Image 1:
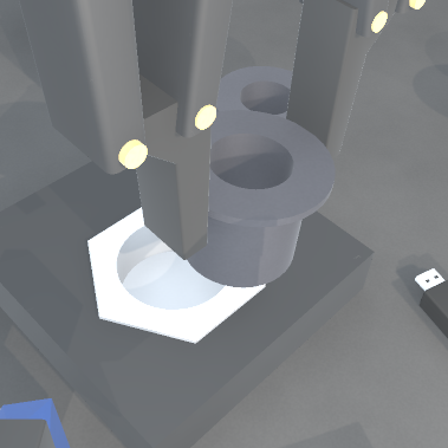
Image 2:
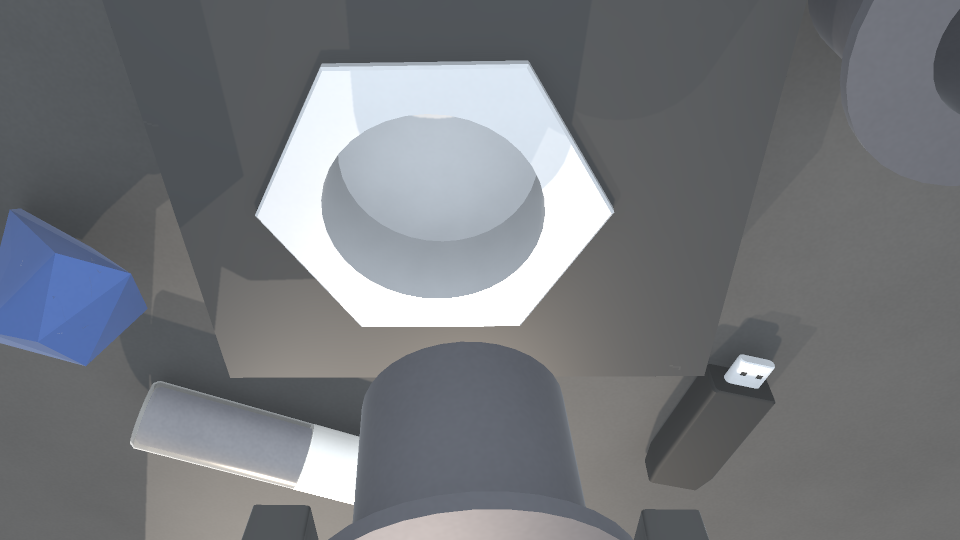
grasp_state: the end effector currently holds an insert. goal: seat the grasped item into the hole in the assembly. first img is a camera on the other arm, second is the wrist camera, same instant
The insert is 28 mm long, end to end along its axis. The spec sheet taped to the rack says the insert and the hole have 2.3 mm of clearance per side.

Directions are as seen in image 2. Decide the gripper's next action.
Swing the insert's rear end 4° left, pivoting on its leading end. Shift the insert 6.0 mm left and 19.4 mm toward the camera. Then slide it straight in.
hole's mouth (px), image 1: [174, 261]
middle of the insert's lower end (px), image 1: [238, 243]
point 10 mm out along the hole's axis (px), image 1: [174, 239]
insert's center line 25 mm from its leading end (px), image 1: [249, 170]
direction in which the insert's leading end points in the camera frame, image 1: [-0.11, 0.73, 0.67]
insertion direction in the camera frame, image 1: [-0.07, 0.70, 0.71]
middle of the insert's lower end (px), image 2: [463, 413]
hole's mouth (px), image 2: [433, 215]
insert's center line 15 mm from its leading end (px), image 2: [469, 505]
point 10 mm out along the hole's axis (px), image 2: [429, 256]
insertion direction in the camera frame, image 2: [0.01, -0.63, 0.78]
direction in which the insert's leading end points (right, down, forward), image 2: [-0.05, -0.62, 0.78]
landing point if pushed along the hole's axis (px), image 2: [465, 311]
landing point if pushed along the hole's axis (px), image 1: [233, 293]
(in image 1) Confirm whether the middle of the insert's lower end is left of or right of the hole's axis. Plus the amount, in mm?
right, 17.1 mm
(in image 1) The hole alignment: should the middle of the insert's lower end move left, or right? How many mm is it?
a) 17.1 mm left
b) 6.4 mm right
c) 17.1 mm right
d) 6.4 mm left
a
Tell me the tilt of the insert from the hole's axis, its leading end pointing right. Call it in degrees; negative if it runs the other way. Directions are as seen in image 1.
-3
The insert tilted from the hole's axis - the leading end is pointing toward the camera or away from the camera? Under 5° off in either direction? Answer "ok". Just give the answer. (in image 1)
ok
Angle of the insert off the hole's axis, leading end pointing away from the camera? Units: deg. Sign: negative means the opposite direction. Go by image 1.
-3
